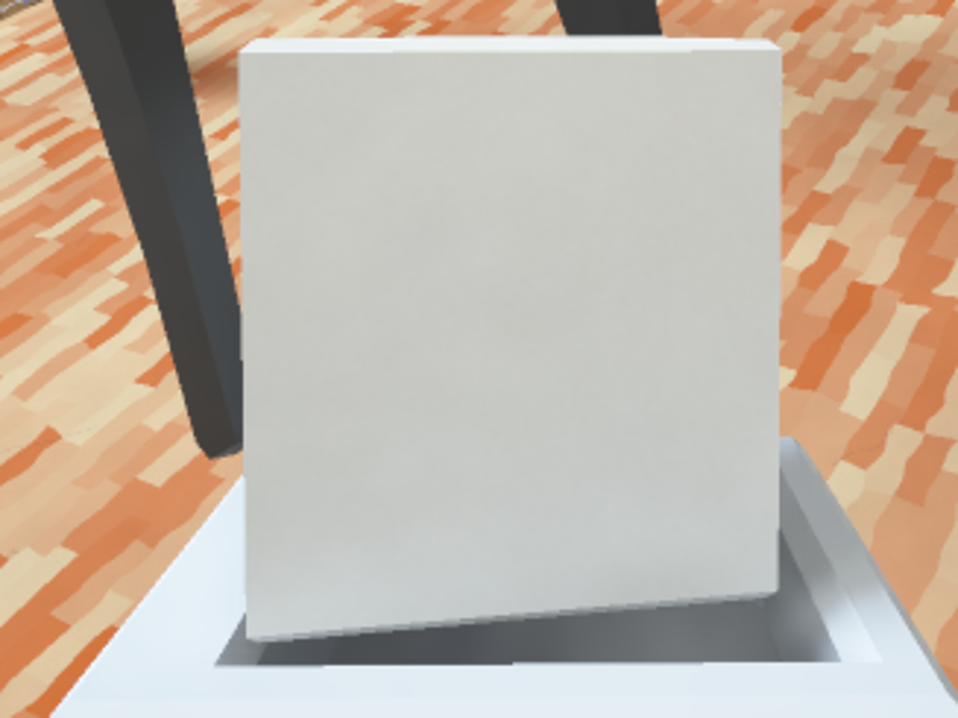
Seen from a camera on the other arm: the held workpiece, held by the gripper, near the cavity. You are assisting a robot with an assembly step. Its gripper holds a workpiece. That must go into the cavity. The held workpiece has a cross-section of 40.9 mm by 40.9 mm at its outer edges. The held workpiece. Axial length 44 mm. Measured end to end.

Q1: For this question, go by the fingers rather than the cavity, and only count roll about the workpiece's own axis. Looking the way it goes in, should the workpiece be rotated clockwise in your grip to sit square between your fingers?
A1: No
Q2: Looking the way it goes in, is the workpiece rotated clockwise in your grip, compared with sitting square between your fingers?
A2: Yes
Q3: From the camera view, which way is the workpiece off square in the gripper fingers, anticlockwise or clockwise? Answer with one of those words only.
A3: clockwise
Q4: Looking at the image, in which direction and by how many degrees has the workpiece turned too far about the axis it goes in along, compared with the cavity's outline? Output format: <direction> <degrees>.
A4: counterclockwise 12
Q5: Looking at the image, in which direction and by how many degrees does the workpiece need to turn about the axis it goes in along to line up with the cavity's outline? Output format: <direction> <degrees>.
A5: clockwise 12
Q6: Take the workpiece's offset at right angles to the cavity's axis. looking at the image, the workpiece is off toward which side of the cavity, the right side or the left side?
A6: the left side
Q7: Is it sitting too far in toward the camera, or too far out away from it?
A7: Too far out away from it
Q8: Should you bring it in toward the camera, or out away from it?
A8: In toward the camera
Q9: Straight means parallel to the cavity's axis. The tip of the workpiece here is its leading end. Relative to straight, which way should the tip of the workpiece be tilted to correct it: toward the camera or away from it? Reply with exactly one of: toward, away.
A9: toward
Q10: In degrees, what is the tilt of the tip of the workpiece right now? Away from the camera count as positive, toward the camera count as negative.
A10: +2°
